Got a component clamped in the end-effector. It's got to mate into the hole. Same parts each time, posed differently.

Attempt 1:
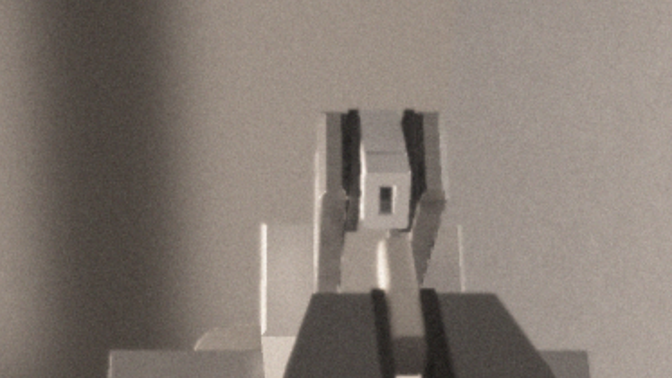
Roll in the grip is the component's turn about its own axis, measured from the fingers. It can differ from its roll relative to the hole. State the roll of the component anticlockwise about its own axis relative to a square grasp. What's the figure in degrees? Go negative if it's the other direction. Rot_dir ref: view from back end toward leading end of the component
0.0

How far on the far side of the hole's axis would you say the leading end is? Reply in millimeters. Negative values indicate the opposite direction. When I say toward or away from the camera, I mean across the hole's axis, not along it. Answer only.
0.0

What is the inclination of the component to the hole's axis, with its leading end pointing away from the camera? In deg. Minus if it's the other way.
0.0
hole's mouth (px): (386, 200)

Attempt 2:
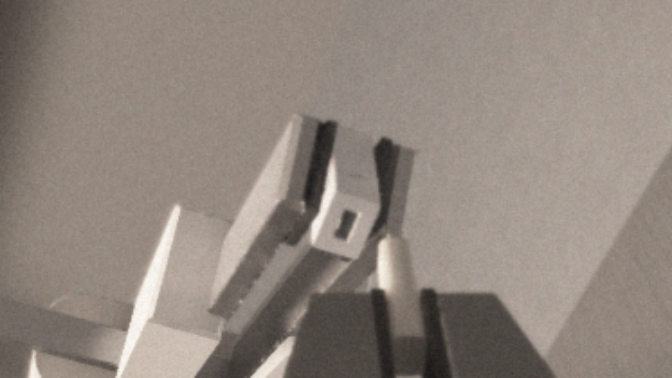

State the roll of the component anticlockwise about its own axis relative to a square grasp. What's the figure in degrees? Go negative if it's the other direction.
0.0

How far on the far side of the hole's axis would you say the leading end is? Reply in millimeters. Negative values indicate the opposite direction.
2.9

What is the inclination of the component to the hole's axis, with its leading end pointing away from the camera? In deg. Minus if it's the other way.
0.0
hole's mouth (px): (346, 226)

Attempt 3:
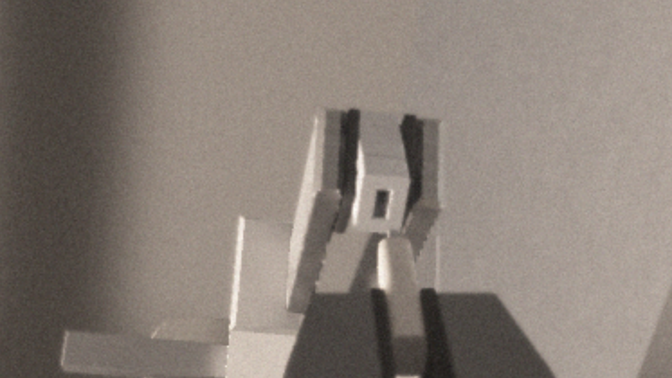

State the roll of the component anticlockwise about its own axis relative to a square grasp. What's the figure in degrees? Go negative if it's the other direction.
0.0

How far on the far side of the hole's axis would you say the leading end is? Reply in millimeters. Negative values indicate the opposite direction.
1.1

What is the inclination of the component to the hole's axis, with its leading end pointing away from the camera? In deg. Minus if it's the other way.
0.0
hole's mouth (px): (381, 204)

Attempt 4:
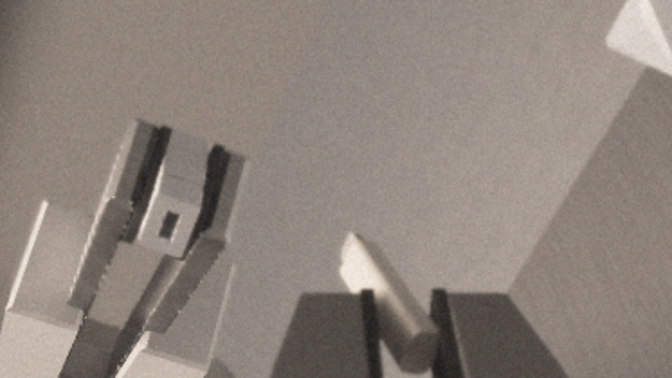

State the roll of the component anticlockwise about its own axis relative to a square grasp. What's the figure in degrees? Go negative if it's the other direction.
-22.2

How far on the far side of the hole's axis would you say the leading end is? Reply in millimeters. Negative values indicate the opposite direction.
-4.7

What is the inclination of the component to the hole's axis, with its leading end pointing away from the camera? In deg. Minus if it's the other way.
1.8
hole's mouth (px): (168, 226)

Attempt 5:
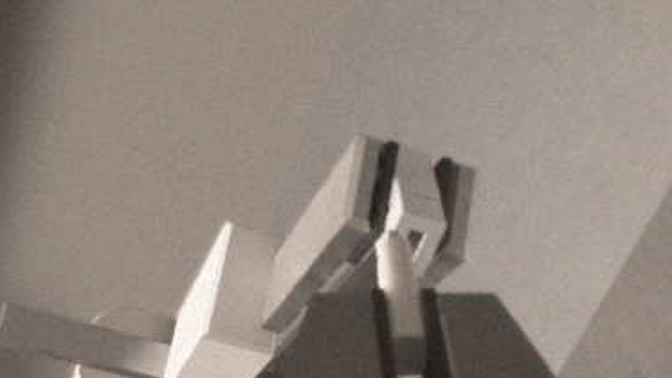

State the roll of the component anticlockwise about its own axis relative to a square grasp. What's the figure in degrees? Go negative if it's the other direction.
0.0

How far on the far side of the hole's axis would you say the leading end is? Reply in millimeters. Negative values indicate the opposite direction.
-2.4

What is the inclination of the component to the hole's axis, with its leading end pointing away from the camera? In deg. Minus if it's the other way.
0.0
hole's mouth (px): (412, 245)

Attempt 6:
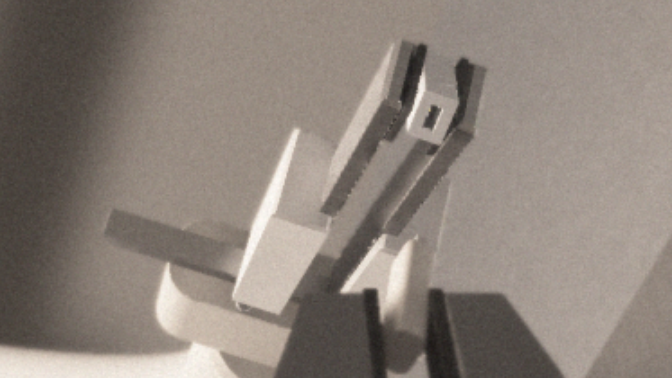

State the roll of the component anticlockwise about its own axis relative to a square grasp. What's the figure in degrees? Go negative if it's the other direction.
-25.9

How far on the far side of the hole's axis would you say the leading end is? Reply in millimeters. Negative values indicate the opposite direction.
-5.8

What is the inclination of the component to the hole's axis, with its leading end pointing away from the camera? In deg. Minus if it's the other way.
1.7
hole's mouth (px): (432, 118)
